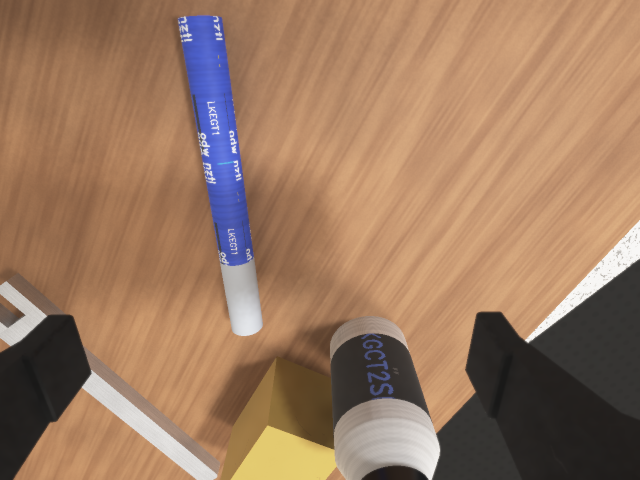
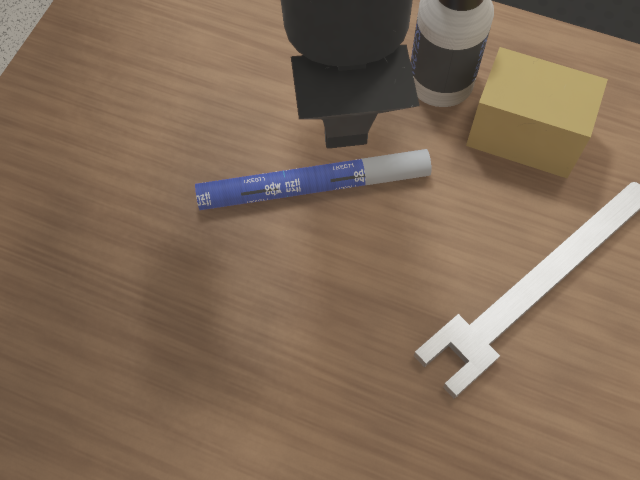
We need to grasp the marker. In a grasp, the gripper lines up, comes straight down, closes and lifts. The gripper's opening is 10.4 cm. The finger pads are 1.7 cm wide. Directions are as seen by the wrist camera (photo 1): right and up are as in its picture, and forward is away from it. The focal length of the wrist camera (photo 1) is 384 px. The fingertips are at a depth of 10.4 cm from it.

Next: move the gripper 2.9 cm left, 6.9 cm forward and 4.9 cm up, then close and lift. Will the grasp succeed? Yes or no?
Yes

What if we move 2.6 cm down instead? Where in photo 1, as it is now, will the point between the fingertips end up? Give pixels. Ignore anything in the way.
(277, 438)

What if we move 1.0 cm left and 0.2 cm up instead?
(240, 337)

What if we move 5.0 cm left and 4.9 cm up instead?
(93, 160)

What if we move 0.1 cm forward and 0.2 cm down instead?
(277, 350)

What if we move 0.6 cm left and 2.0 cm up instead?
(256, 268)

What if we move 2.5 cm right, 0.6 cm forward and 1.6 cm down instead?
(366, 394)

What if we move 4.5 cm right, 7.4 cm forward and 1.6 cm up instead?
(391, 265)
